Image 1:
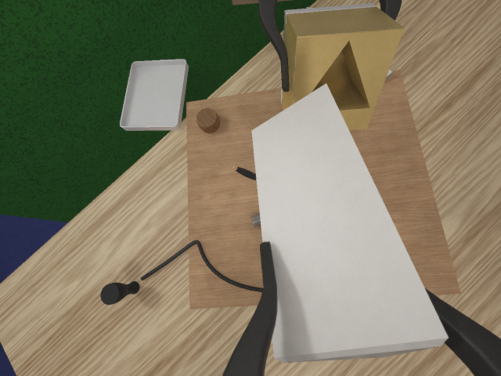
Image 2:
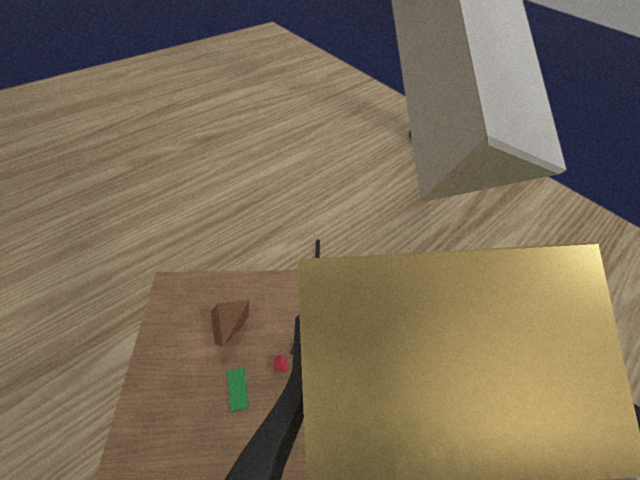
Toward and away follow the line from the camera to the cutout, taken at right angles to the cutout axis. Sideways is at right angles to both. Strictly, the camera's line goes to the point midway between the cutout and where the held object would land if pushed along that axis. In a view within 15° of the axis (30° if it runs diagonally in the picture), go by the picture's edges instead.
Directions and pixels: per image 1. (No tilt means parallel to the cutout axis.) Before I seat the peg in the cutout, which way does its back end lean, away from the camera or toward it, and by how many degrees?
Away from the camera, by 2 degrees.

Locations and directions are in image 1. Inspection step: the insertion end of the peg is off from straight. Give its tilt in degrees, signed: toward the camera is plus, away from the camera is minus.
2°

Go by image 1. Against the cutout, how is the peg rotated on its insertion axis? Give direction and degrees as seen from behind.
Clockwise 27°

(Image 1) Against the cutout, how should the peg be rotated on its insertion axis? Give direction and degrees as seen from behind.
Anticlockwise 27°

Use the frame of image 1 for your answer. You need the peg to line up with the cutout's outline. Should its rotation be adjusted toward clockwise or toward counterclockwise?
It should be adjusted toward counterclockwise.

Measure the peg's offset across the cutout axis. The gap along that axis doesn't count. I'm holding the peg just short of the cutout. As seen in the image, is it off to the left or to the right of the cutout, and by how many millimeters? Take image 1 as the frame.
To the left, 25 mm

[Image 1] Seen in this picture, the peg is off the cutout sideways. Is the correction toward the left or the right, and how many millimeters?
Toward the right, 25 mm

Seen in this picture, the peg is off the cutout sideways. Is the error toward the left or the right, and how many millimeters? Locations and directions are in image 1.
Toward the left, 25 mm
